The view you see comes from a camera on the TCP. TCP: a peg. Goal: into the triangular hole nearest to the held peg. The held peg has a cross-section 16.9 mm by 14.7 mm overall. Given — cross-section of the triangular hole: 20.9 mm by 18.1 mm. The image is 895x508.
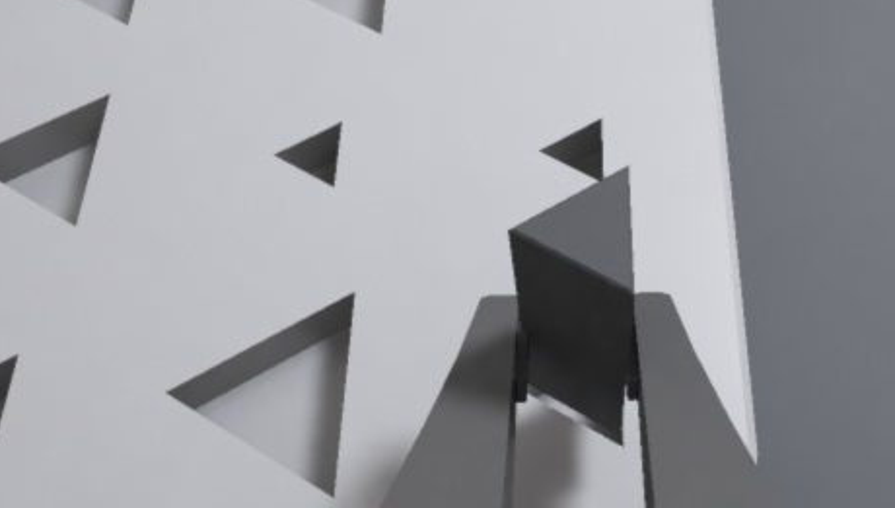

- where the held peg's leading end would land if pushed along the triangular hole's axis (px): [588, 404]
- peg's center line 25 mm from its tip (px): [589, 330]

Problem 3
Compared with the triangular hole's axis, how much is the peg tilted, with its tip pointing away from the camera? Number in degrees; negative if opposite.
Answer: 0.1
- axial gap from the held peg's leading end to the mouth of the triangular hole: 11.0 mm
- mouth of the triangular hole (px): [585, 385]
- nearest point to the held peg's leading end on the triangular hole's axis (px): [585, 364]
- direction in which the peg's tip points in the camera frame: [0.00, 0.56, 0.83]

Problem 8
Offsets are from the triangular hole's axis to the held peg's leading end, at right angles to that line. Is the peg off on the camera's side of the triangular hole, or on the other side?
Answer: the camera's side

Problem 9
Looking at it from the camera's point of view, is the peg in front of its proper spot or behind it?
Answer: front
